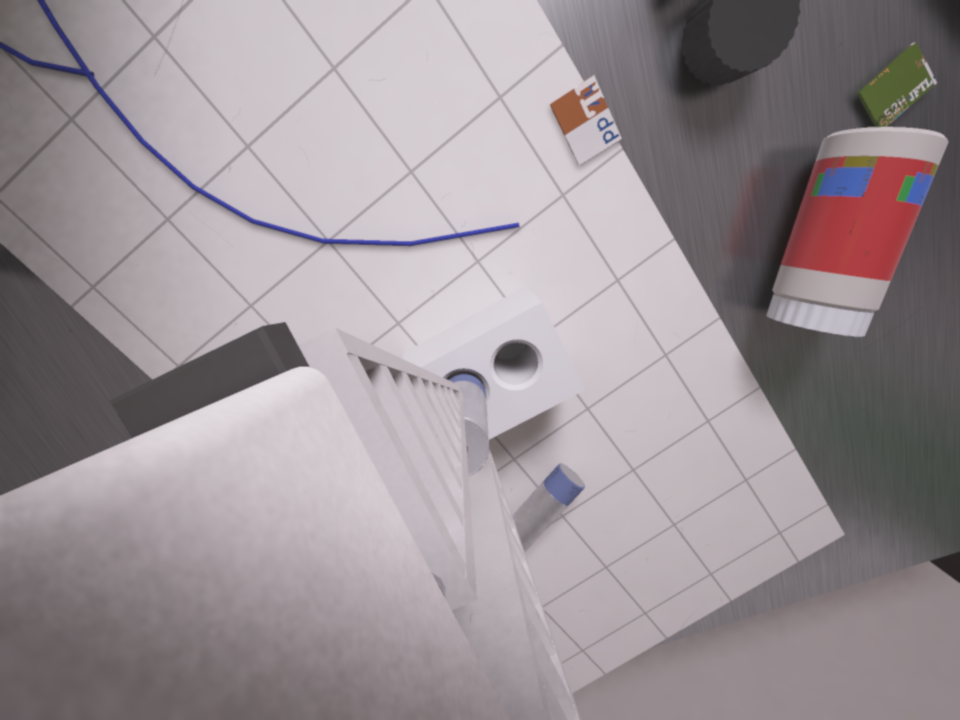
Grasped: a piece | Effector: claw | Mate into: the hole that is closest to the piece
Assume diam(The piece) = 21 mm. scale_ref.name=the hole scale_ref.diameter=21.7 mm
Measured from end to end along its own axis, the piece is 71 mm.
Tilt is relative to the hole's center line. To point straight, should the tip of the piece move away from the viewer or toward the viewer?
toward
